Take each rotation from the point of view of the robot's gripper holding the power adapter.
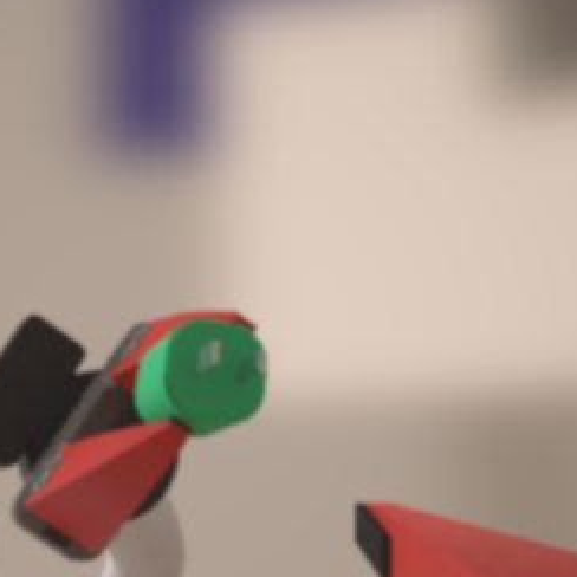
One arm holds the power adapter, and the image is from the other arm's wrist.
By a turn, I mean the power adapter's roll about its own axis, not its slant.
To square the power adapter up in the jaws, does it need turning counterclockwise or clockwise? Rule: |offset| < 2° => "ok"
Counterclockwise
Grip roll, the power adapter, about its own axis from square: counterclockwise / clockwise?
Clockwise
